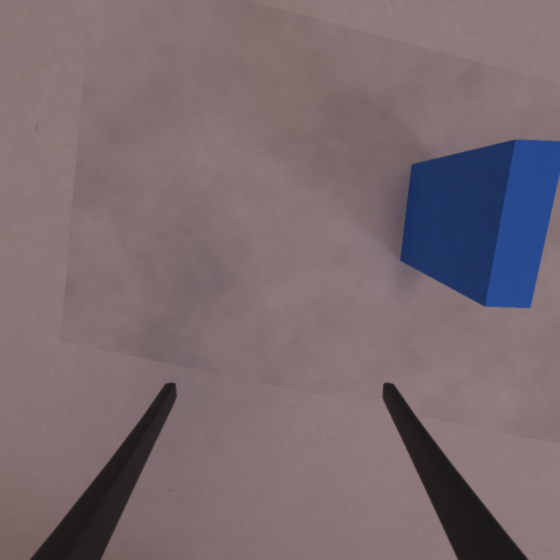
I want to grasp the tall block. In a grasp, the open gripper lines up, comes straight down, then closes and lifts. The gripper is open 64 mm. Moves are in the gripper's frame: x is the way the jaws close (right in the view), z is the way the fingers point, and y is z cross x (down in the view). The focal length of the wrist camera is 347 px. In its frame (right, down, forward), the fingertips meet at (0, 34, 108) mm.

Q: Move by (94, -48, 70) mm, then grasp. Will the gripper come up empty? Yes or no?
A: No

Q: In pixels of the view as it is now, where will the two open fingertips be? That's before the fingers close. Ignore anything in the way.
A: (411, 219) and (547, 219)
